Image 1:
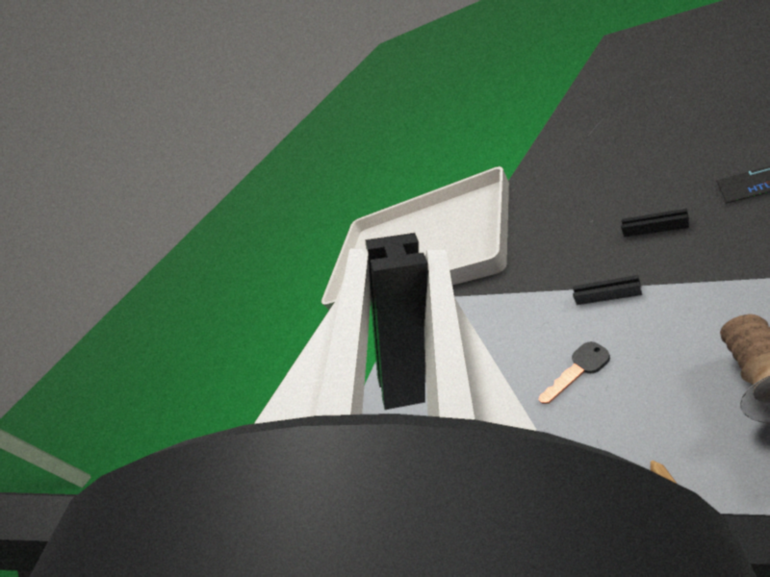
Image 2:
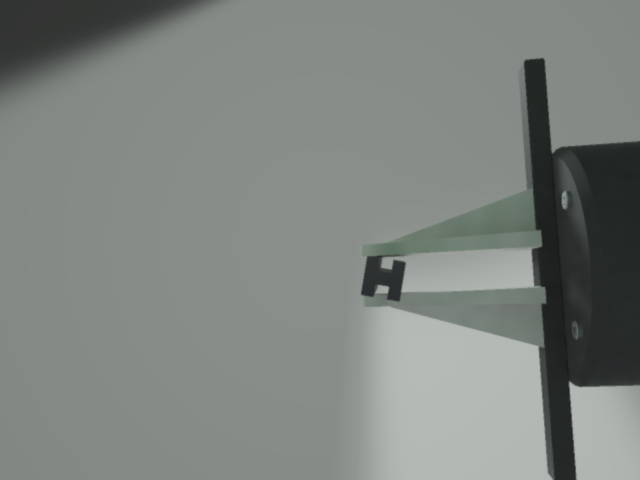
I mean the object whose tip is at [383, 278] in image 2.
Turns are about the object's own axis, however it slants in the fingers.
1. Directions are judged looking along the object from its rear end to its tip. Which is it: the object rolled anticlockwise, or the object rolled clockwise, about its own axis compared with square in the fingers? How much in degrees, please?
13° anticlockwise
